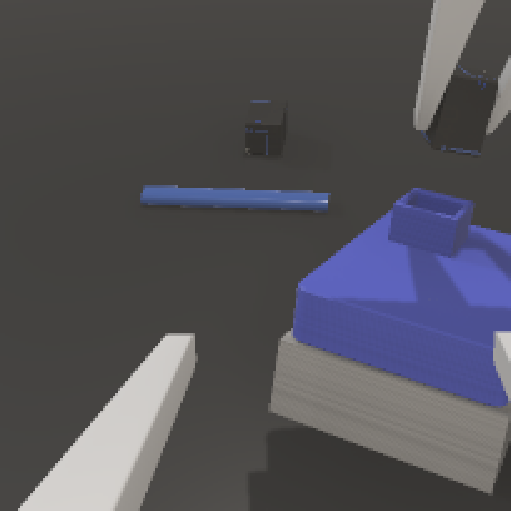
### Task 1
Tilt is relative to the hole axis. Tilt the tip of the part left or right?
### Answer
Right

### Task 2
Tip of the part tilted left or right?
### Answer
Left

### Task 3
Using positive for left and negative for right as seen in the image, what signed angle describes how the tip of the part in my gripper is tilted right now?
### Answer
5°
